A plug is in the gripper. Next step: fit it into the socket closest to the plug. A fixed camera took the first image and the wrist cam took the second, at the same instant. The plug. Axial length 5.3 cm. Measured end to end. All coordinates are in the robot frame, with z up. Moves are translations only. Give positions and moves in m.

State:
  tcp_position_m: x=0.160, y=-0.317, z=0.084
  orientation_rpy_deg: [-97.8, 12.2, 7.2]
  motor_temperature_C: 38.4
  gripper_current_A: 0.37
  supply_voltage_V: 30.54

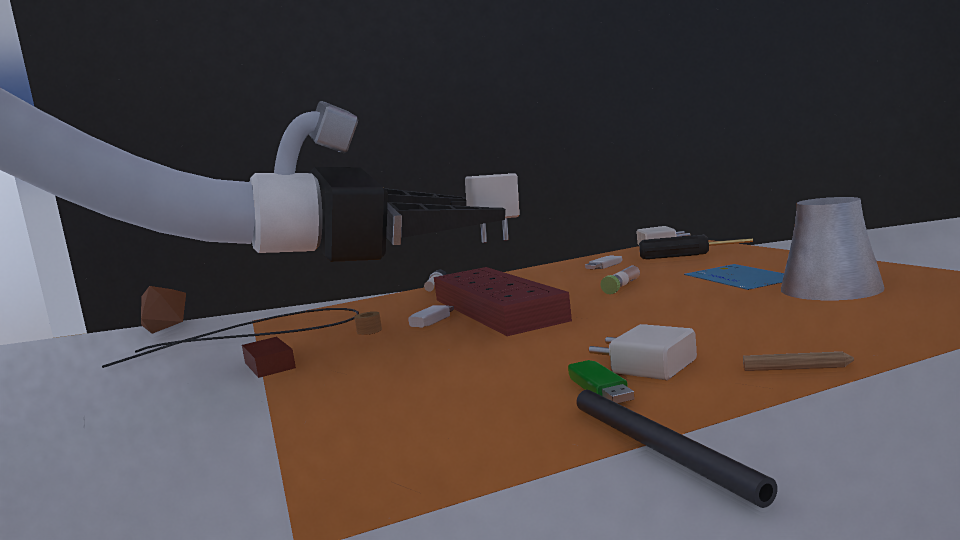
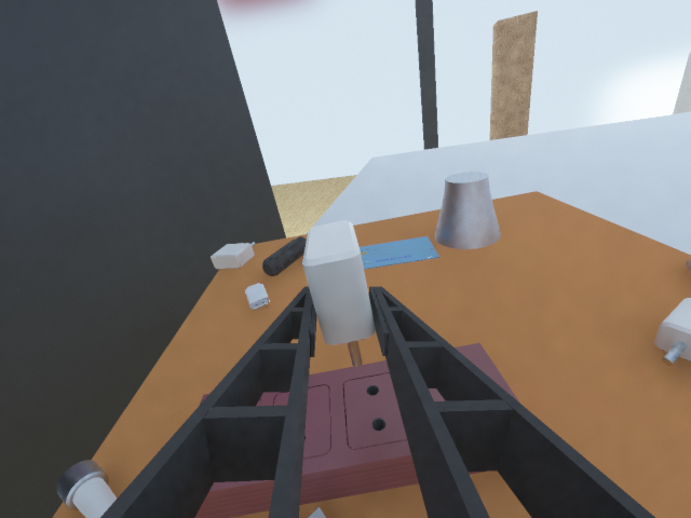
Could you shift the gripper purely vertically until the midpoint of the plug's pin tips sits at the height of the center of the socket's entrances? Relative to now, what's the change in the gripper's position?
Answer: x=0.000, y=0.000, z=-0.037

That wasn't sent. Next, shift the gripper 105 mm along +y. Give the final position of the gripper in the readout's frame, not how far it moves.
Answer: x=0.160, y=-0.212, z=0.084
